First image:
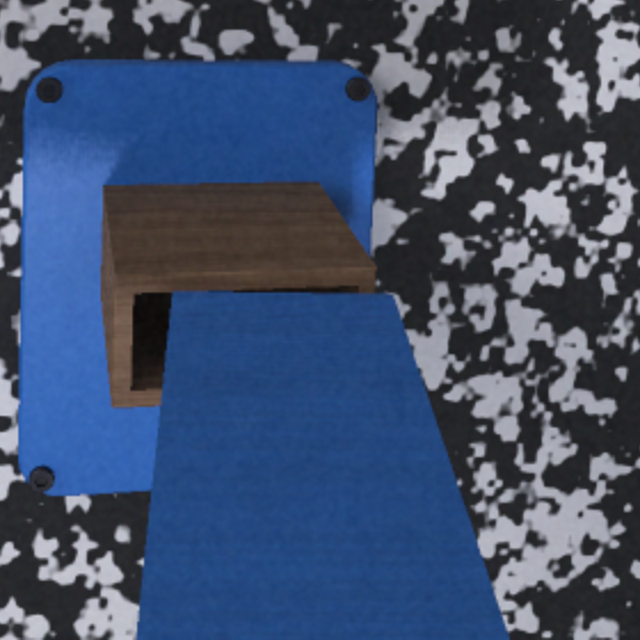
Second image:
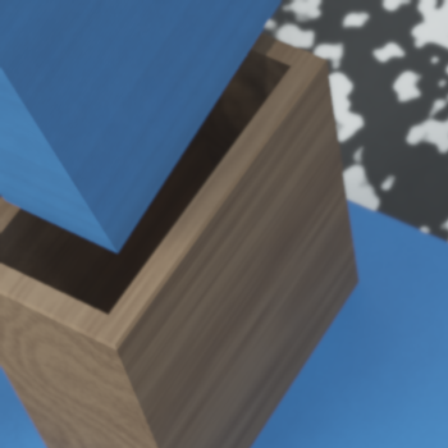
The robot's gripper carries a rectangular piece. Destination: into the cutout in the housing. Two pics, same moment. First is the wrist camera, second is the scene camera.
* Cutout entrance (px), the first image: (246, 337)
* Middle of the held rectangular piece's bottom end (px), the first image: (281, 336)
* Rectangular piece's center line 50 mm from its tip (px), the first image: (296, 473)
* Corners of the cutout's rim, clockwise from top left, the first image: (133, 293), (359, 285), (354, 379), (130, 391)
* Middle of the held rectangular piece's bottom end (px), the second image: (147, 96)
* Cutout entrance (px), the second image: (142, 157)
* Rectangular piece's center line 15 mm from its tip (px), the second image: (115, 31)
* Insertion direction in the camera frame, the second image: [0.05, 0.51, 0.86]
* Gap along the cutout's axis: 5 mm
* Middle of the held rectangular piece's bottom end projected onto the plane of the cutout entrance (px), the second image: (154, 119)
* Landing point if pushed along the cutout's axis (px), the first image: (277, 326)
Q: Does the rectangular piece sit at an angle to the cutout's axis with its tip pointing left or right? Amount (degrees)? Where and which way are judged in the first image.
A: Right, 6.9°
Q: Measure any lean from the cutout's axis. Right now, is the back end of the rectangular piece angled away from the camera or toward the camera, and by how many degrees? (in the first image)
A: Toward the camera, 2.8 degrees
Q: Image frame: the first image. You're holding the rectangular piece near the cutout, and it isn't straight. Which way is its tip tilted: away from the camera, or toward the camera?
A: away
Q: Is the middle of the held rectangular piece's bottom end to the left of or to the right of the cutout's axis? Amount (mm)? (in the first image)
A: Right, 6 mm
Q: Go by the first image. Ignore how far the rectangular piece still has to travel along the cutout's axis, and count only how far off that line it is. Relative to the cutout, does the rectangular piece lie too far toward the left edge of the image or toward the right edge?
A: It lies too far toward the right edge.
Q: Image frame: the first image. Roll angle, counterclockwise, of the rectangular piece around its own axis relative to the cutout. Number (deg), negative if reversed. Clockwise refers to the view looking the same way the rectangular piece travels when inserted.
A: 0.0
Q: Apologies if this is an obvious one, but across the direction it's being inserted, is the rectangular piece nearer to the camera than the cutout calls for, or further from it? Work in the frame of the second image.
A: further
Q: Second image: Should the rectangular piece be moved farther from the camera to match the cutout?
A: No
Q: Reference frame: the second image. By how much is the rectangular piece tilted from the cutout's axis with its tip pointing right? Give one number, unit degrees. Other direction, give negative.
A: 5.4
